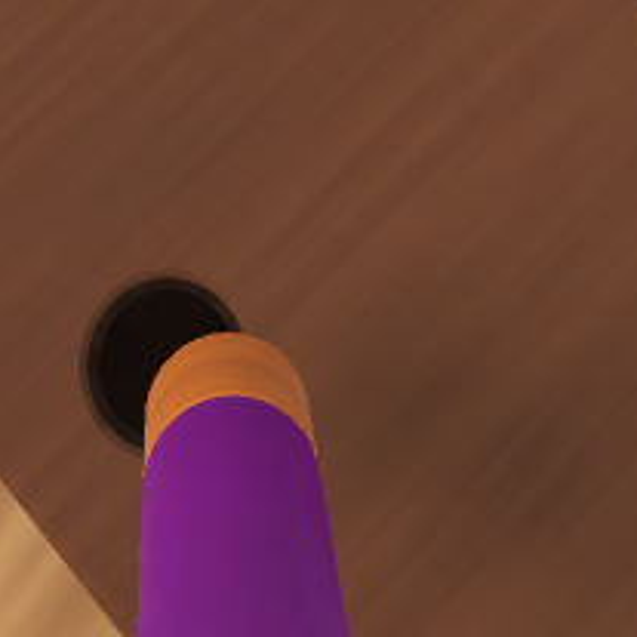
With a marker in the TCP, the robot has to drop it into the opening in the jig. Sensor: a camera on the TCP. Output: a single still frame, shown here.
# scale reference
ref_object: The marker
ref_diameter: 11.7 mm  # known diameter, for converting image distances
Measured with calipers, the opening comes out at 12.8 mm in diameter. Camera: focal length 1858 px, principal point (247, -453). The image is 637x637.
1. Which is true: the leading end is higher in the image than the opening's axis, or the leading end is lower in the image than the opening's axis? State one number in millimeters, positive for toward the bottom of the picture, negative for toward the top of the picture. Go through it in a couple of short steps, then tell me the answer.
Leading end at (226, 410), opening at (167, 363)
Gap along the axis ≈ 12.9 mm
Pushed straight in, it lands at (222, 406)
Its miss has a component of 42.9 px toward the bottom of the picture
Scale that way ≈ 13.96 px/mm
Offset = 42.9 / 13.96 = 3.1 mm
Answer: 3.1
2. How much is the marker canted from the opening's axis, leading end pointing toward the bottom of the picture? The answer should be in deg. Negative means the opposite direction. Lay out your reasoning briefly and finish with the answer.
Leading end at (226, 410)
20 mm back along its center line: (235, 542)
If it were straight, that would be at (235, 418)
The difference has a component of 125.4 px toward the bottom of the picture
At about 18.13 px/mm, that's 125.4 / 18.13 = 6.9 mm
Its back end leans asin(6.9 / 20) = 20° that way, so its leading end points toward the top of the picture
Answer: -20
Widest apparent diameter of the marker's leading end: 137 px
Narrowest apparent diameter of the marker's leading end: 132 px
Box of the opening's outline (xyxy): [86, 277, 247, 453]
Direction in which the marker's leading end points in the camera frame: [-0.04, 0.06, 1.00]
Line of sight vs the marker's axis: 22°
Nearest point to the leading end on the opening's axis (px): (166, 363)
